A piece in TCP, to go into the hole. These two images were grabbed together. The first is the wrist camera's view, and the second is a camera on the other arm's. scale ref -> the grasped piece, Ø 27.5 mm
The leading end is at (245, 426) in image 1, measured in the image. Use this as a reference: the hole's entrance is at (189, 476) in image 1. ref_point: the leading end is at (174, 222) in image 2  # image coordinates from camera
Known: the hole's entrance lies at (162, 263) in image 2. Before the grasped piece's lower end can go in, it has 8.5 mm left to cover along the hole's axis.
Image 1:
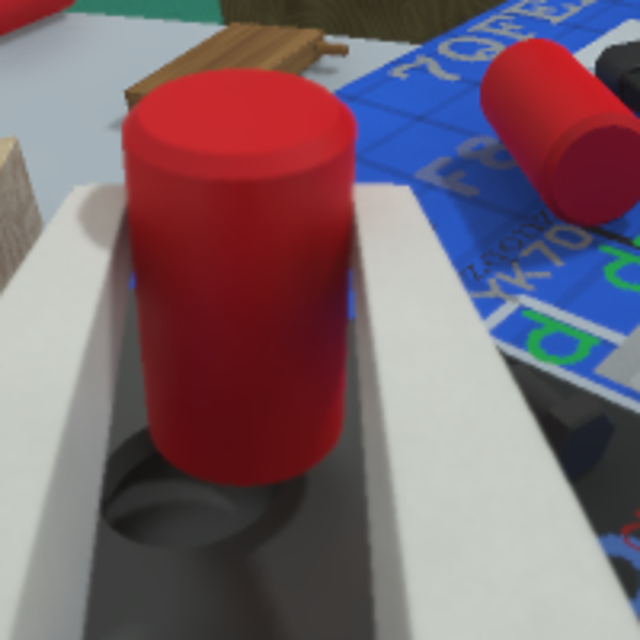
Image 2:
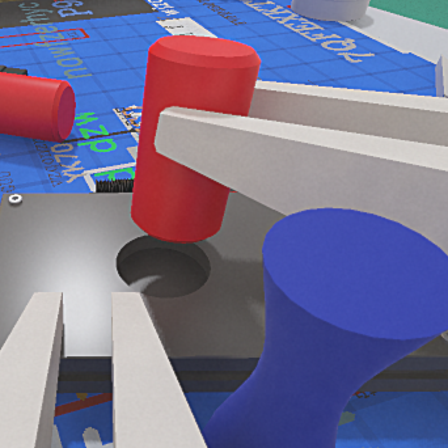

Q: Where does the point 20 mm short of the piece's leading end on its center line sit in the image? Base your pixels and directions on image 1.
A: (243, 314)
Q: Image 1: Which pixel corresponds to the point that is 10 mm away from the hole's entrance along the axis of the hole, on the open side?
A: (175, 427)
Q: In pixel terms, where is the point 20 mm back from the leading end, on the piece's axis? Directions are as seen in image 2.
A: (185, 160)
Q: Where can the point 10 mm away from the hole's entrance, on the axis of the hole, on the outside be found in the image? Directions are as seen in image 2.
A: (165, 238)
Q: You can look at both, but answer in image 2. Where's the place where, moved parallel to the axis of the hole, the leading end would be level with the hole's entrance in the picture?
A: (172, 243)
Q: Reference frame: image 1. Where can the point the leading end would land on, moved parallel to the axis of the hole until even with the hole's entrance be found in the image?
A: (255, 468)
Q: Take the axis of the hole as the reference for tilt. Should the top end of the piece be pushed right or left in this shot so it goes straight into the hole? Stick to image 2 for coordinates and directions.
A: Left.
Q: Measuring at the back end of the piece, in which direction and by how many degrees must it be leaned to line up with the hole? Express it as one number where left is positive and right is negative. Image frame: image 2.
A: +3°
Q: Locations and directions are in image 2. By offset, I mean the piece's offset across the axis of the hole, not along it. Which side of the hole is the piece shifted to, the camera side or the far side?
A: The far side, 9.8 mm.
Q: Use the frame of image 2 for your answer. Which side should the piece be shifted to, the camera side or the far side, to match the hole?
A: The camera side, 9.8 mm.
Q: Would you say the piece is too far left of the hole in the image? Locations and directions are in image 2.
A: No
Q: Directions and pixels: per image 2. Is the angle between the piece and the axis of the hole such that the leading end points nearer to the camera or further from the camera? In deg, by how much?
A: nearer, 8°
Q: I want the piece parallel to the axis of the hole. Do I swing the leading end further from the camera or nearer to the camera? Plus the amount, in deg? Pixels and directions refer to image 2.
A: further, 8°
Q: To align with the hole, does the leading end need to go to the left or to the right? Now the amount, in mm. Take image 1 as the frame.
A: left, 9.8 mm
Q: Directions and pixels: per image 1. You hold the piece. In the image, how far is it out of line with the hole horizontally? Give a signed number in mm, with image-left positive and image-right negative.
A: -9.8 mm
